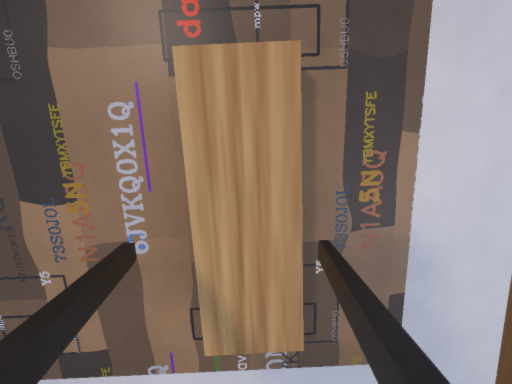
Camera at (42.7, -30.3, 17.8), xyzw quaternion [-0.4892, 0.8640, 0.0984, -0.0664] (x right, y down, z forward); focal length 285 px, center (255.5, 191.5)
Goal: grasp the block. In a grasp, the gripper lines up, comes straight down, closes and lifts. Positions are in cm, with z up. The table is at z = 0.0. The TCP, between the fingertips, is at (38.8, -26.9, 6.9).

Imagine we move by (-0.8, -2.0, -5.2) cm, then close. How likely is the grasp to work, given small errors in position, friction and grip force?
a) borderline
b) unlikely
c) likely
b

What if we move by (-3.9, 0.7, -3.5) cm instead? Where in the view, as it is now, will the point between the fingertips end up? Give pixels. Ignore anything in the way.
(258, 284)

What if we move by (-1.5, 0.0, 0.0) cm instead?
(246, 277)
